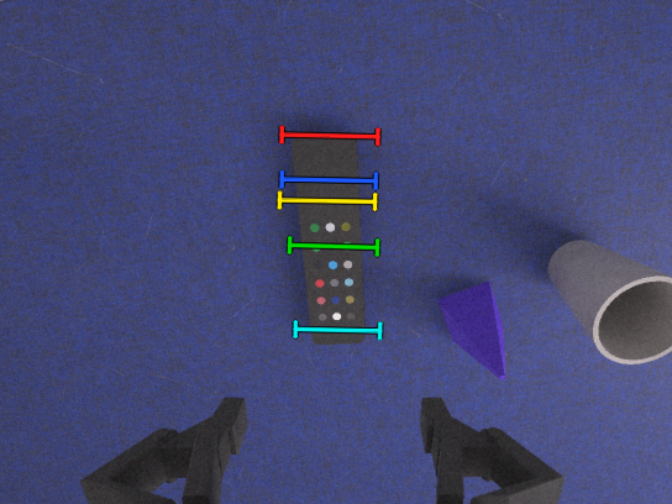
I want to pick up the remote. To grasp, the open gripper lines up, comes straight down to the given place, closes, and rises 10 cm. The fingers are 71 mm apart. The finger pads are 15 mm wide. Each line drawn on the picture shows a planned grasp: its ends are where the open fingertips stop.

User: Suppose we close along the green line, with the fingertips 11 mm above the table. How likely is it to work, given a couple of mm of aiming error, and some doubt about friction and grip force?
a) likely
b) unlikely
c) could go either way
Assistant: a
